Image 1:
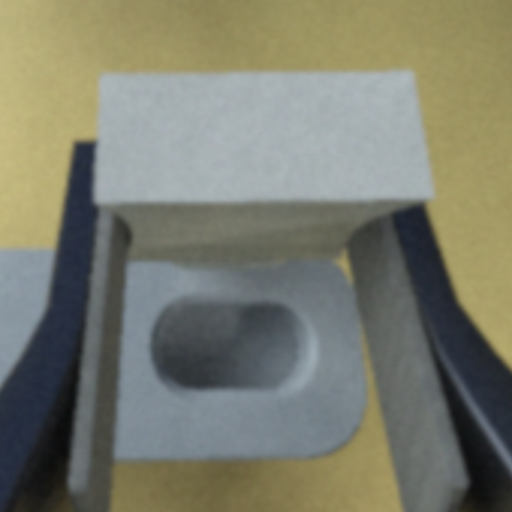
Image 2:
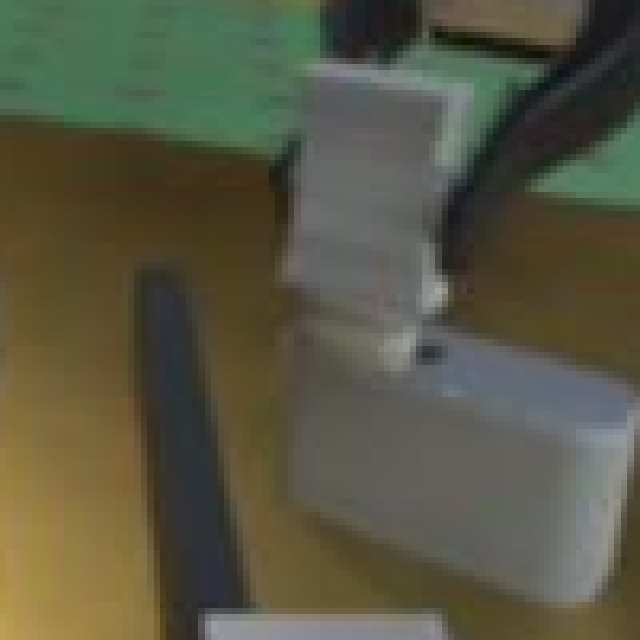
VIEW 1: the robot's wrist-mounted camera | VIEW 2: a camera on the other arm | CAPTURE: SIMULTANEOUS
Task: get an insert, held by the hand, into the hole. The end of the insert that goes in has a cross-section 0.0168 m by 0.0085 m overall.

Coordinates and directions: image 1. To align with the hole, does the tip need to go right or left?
Right
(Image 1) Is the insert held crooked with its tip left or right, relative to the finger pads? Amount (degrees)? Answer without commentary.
2° left
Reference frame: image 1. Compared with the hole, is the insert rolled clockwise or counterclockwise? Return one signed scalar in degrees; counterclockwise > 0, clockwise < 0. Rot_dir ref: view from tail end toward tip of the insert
0
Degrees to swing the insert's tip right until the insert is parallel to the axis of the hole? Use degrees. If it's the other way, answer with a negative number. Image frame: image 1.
1
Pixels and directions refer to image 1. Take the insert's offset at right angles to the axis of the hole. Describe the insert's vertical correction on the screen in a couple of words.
Move it down
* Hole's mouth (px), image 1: (233, 344)
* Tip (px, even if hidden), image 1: (225, 230)
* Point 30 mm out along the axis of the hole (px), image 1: (254, 333)
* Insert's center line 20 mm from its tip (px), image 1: (237, 196)
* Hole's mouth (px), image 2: (383, 339)
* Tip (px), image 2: (356, 351)
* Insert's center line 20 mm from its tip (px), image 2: (368, 223)
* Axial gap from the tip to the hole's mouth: 2.5 mm
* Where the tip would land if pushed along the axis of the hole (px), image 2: (354, 366)
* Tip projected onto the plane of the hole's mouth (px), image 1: (224, 234)
